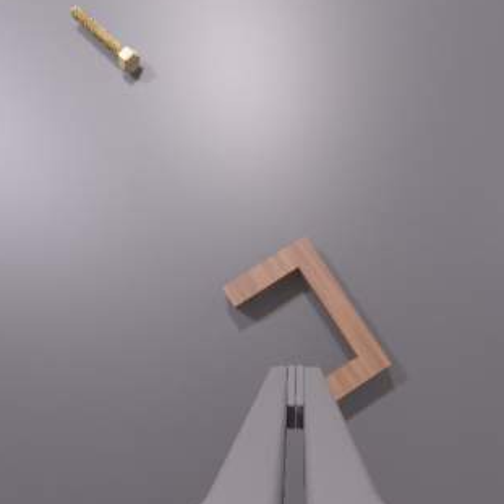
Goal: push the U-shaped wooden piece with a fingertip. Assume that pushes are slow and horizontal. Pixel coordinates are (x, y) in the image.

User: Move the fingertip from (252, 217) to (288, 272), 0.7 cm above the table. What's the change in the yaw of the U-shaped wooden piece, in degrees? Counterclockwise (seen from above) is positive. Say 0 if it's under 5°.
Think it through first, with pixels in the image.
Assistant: In the image, it goes mostly down.
The center of mass is at (316, 319).
The push's line passes through the center of mass.
Pushing down, through the center of mass, slides it with almost no turn.
Answer: 0
